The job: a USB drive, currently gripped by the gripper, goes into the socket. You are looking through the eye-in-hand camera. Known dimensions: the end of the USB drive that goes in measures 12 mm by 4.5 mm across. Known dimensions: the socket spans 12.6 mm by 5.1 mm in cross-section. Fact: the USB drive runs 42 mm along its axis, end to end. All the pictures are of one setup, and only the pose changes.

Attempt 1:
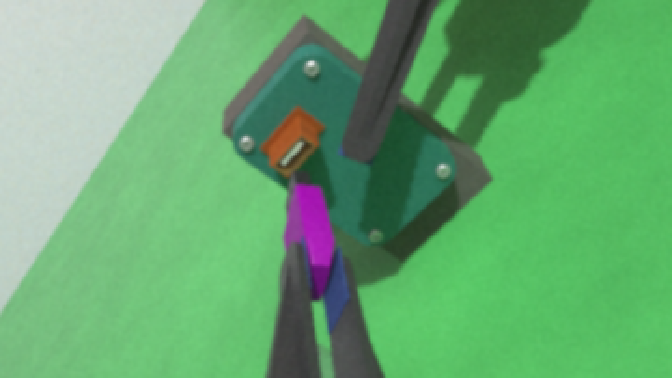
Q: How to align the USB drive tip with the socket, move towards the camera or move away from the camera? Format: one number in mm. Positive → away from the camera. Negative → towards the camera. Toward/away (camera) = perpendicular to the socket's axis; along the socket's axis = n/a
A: 4
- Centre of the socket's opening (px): x=294, y=155

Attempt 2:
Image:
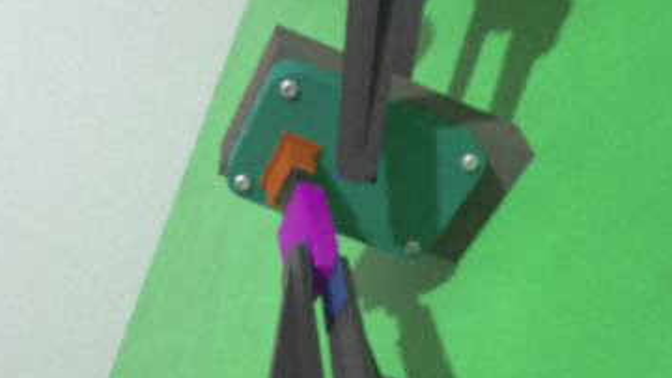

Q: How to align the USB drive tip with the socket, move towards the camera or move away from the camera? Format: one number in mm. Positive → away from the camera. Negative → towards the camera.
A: 1
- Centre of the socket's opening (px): x=290, y=188

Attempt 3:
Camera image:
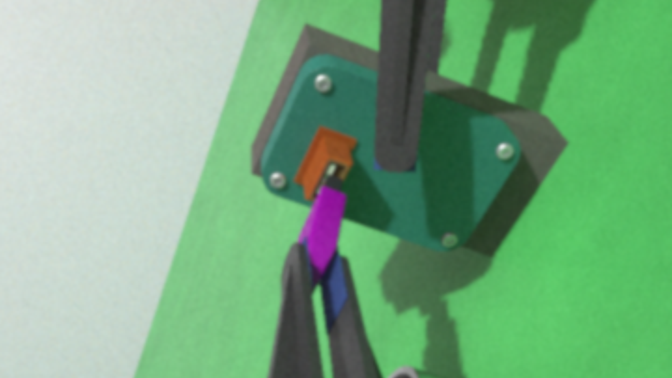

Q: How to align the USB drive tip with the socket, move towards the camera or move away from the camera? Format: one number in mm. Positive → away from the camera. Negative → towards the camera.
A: -2
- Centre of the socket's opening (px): x=328, y=182

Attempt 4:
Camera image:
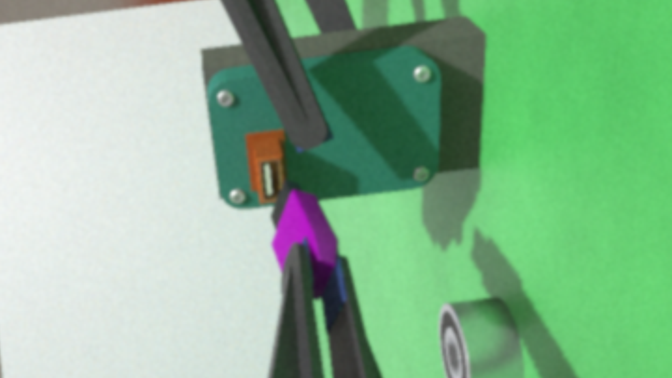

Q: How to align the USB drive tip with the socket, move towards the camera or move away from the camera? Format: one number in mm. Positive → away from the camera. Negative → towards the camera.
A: -1
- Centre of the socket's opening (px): x=271, y=180
